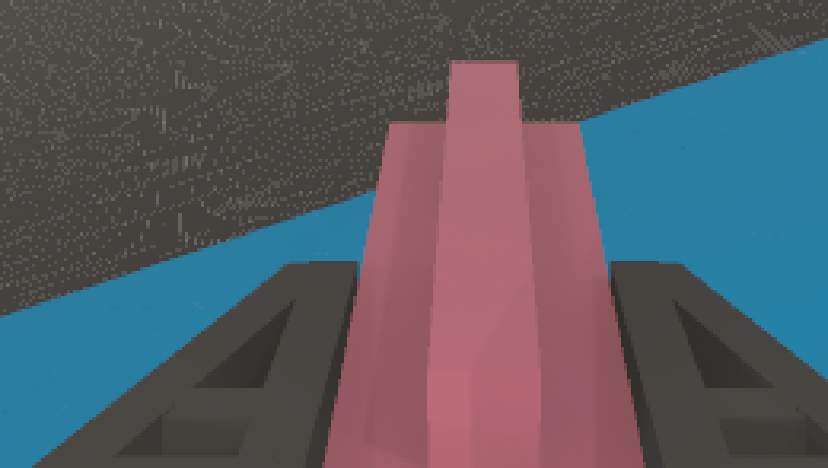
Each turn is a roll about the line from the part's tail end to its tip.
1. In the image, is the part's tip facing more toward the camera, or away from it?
Away
